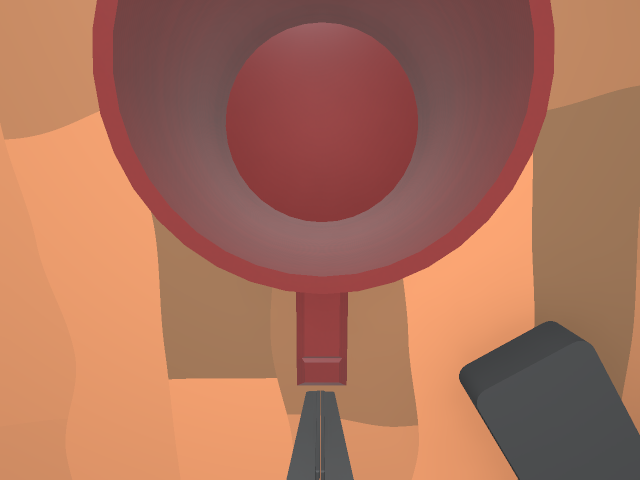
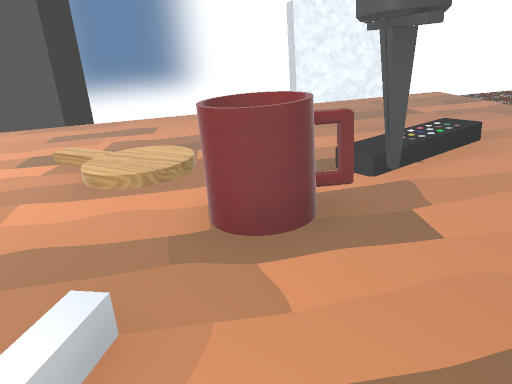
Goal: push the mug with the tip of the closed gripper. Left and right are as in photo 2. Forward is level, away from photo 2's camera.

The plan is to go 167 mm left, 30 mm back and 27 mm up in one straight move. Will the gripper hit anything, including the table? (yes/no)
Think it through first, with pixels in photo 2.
Path of the gripper's tip: [392, 167] to [154, 159]
Height above the table: 26 mm to 54 mm
After 27 mm, a finger hits the mug at [349, 110].
Answer: yes
